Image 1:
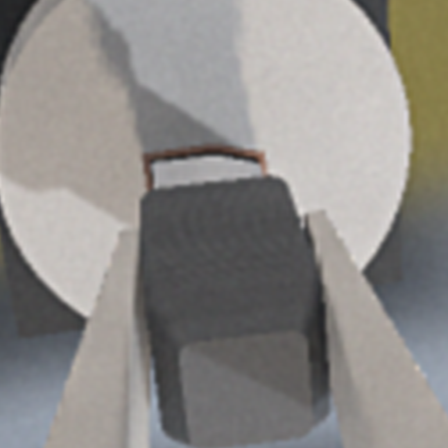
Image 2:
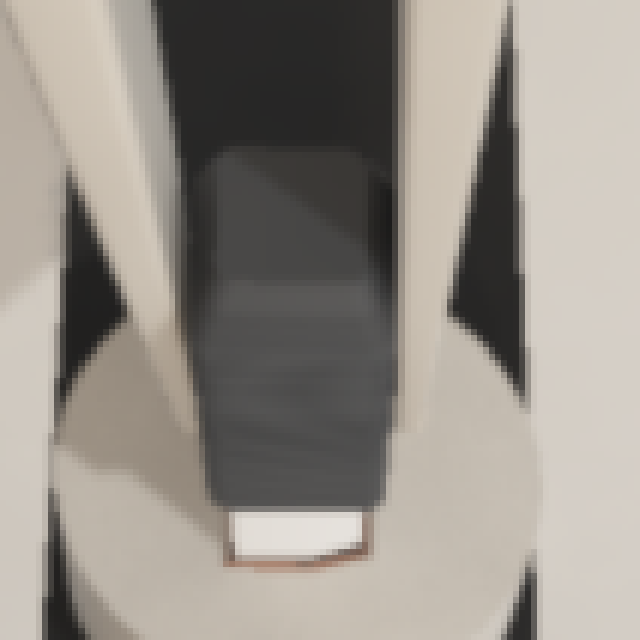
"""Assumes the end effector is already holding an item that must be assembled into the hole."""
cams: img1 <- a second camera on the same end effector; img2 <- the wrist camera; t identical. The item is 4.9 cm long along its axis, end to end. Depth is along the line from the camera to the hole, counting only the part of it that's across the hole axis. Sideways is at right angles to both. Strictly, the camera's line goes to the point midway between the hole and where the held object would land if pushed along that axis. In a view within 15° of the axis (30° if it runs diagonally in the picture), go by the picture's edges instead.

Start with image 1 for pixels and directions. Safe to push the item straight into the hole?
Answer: Not yet. Swing the item's back end 4° right and 3° closer to the camera, pivoting on its tip. Then slide it straight in.

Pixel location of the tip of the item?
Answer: x=210, y=199

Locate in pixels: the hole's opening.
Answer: x=208, y=196

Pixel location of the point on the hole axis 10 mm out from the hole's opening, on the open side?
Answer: x=218, y=221

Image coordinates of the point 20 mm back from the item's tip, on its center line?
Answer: x=222, y=264

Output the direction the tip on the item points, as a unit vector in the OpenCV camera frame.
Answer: [-0.09, -0.47, 0.88]

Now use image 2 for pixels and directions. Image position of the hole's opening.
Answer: x=298, y=512

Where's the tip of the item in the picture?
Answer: x=299, y=507

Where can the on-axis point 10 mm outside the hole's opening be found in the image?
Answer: x=303, y=459

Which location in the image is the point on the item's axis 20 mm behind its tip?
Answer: x=297, y=408

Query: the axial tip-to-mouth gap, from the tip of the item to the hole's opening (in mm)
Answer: 0.9

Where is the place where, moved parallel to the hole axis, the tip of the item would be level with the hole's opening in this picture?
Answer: x=299, y=512

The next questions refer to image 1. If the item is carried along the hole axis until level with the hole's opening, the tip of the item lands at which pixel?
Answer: x=209, y=196

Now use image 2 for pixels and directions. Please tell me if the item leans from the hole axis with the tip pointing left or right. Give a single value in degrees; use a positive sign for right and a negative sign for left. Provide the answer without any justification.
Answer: 3

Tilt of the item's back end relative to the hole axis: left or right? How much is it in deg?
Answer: 3° left
